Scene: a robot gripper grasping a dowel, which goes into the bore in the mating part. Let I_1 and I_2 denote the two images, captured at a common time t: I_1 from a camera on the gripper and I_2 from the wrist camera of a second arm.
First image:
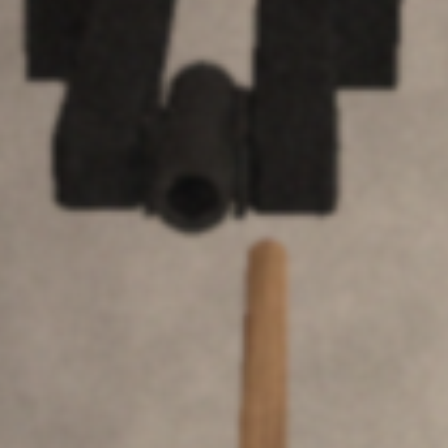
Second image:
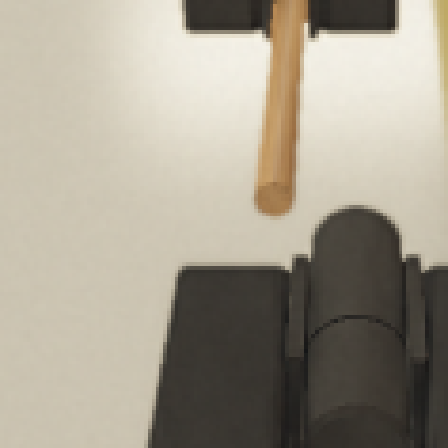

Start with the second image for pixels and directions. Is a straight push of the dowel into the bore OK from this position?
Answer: Not yet. Shift the dowel 9 mm right and 2 mm closer to the camera. Then push it straight in.
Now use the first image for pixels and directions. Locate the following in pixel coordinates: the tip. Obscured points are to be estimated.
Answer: (267, 257)
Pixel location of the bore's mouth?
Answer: (191, 198)
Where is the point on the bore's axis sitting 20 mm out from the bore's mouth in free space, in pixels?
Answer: (182, 278)
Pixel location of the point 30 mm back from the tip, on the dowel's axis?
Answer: (263, 398)
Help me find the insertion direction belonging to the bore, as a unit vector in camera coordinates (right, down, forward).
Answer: [0.01, -0.40, 0.92]
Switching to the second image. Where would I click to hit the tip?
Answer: (274, 200)
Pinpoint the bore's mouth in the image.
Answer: (356, 244)
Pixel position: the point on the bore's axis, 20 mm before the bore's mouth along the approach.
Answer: (356, 147)
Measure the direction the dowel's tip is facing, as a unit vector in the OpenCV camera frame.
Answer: [0.00, 0.40, -0.92]
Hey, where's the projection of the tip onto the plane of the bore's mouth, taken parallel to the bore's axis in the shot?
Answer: (269, 257)
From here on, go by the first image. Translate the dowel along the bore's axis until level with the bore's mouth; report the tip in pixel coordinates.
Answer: (268, 213)
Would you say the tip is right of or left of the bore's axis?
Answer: Right
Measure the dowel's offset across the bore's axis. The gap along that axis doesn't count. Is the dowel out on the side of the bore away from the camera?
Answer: Yes
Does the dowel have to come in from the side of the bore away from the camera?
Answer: Yes
